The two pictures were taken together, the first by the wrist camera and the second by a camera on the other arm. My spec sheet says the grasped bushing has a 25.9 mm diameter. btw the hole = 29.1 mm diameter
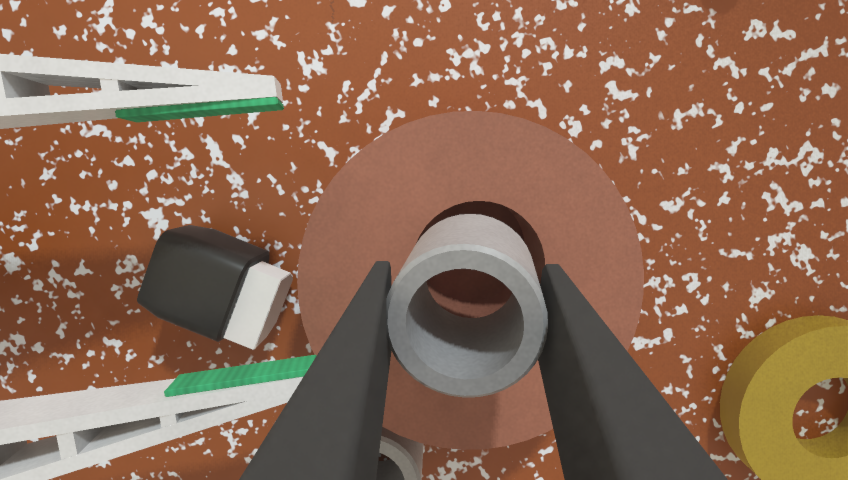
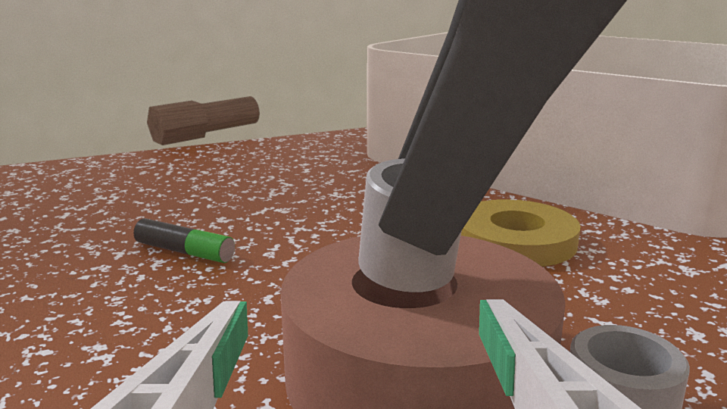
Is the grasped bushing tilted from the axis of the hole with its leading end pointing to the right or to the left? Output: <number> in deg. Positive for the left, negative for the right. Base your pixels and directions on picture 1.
-6

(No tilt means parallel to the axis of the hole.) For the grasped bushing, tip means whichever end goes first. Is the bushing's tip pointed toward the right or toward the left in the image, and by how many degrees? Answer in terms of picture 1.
Toward the right, 6°

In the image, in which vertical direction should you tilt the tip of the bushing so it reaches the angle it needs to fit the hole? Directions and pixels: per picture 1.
Down

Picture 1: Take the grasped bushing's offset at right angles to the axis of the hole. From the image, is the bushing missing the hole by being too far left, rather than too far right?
Yes

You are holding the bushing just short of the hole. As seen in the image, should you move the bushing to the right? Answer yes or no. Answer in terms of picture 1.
Yes
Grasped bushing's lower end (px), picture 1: (470, 275)
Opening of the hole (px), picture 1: (478, 267)
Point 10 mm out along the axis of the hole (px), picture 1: (482, 277)
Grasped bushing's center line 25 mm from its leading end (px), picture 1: (464, 323)
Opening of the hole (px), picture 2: (404, 281)
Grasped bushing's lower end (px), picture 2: (406, 264)
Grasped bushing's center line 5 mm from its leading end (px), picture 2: (408, 248)
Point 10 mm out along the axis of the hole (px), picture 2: (405, 248)
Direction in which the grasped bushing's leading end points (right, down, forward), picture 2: [-0.08, 0.89, 0.45]
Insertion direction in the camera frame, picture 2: [0.00, 0.94, 0.35]
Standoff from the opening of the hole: 6 mm
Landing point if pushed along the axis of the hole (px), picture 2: (405, 285)
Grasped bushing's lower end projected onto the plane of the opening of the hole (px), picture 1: (468, 269)

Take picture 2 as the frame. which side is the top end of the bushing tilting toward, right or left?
right
